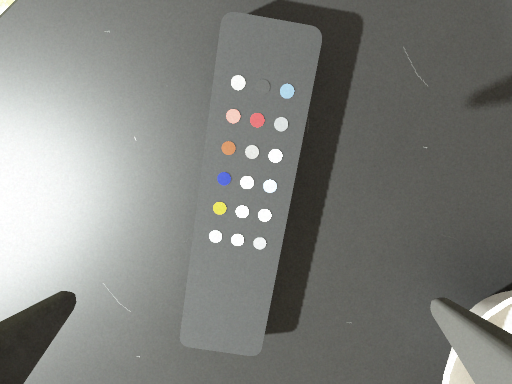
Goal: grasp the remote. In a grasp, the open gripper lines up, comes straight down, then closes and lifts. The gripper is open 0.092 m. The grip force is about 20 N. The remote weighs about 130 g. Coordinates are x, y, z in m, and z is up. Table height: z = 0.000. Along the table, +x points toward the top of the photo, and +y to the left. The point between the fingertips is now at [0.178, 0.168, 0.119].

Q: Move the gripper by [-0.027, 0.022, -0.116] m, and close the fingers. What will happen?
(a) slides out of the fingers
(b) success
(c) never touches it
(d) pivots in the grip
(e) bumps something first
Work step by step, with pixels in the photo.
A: Open fingertips: [138, 234] and [295, 237]
Their height above the table: 0.003 m
Way in: clear.
The fingers overlap it by 0.017 m from their tips.
Width at the pads: 0.050 m
Once gripped, the pads press on it about 15° from head-on.
Weight: about 130 g
Center of mass: [244, 199], 0.025 m horizontally from the middle of where it's gripped
The pads can hold that.
Answer: b
